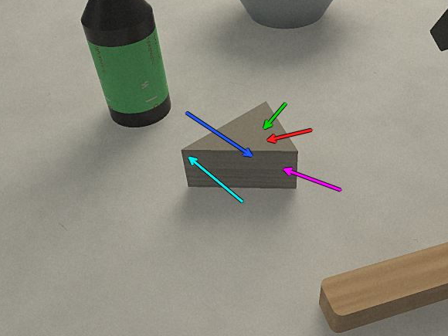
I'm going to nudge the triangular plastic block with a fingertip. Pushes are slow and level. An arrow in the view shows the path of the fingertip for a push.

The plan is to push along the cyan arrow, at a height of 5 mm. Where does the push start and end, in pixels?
From [242, 201] to [189, 157]

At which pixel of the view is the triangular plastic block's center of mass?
[249, 152]

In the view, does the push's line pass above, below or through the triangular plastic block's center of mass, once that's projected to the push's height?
Below it

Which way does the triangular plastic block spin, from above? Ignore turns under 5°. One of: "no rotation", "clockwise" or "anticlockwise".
clockwise
